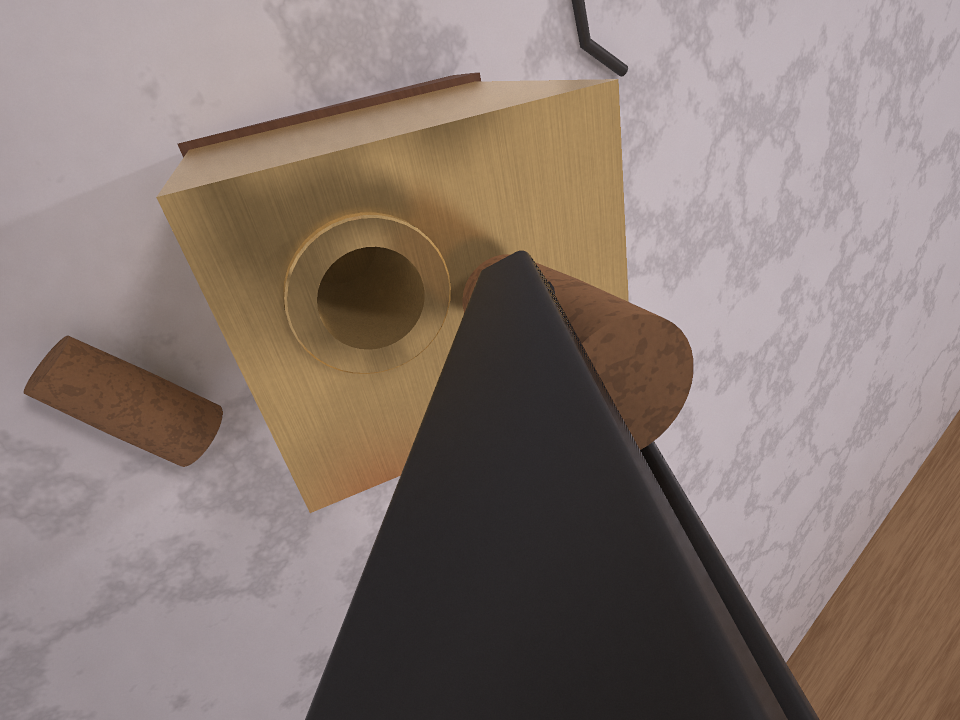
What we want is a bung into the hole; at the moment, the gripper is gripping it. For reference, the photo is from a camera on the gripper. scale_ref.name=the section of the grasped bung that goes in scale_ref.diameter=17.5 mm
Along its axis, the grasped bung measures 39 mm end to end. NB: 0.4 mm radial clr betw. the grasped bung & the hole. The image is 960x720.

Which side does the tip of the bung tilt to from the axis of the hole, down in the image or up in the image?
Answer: down
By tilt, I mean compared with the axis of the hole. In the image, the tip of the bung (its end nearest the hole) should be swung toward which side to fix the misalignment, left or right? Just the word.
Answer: left
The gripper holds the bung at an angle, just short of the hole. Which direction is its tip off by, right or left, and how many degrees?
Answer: Right, 3 degrees
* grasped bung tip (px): (503, 297)
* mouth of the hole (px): (372, 300)
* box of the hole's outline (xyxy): [317, 247, 424, 349]
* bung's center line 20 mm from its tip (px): (554, 335)
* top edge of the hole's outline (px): (367, 247)
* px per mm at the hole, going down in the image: 5.6
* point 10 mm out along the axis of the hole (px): (386, 321)
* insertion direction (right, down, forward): [-0.37, -0.42, 0.83]
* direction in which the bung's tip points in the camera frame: [-0.33, -0.38, 0.87]
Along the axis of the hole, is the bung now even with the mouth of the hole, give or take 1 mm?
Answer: no
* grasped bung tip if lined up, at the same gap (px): (378, 309)
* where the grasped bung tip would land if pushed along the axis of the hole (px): (493, 289)
